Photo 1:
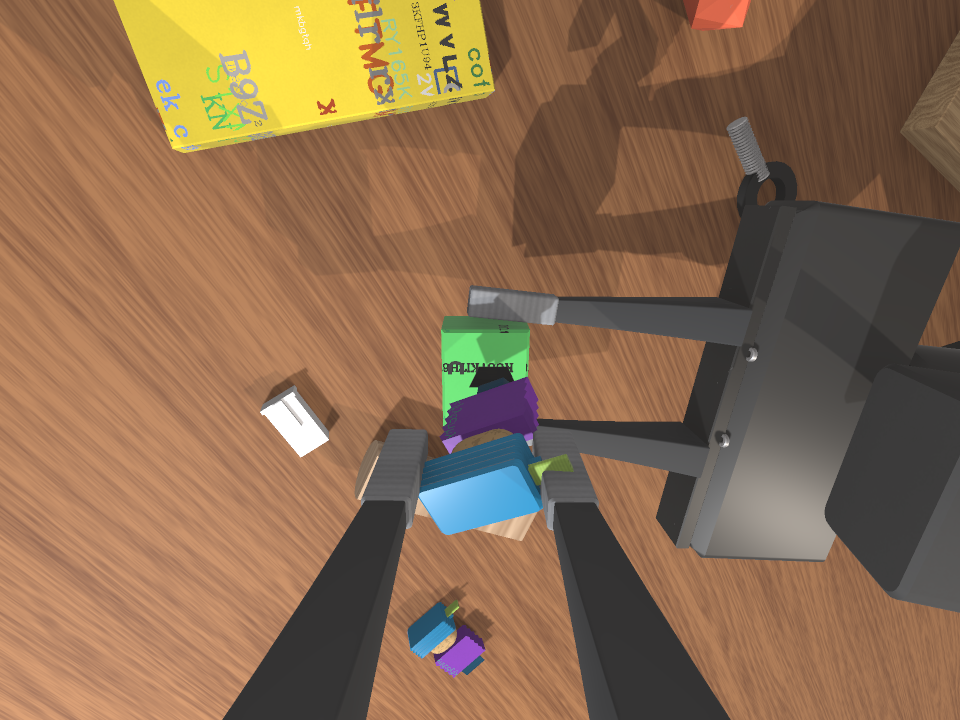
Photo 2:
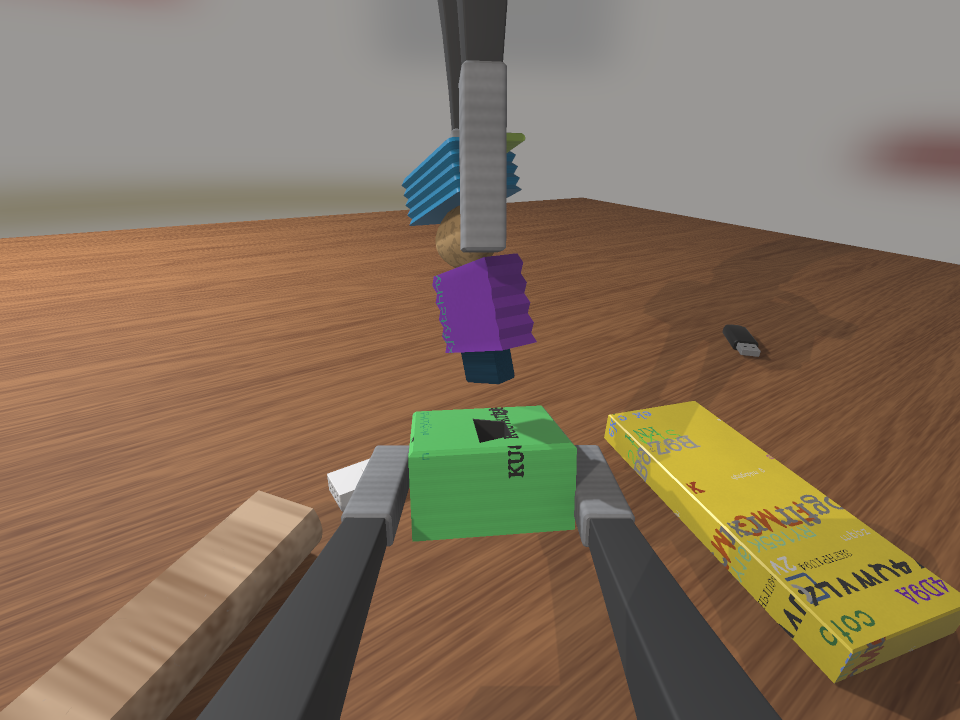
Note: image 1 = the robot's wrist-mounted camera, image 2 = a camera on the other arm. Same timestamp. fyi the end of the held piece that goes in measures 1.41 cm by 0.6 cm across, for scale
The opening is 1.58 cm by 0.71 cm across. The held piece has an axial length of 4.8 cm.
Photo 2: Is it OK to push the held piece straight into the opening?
Not yet. Tilt the held piece's back end 10° right and 6° to the near side, pivoting on its leading end. Turn it 25° clockwise, as seen from its back end. Then push it straight in.
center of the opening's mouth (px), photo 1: (493, 377)
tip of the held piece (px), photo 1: (495, 389)
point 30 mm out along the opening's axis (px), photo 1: (497, 416)
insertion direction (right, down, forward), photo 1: [-0.01, -0.32, 0.95]
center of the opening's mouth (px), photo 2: (492, 429)
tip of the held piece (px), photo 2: (493, 380)
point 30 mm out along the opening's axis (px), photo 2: (490, 296)
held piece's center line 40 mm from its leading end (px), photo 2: (459, 199)
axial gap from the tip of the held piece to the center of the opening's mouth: 11.4 mm
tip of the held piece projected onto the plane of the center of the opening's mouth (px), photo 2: (493, 429)
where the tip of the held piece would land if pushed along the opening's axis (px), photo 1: (493, 376)
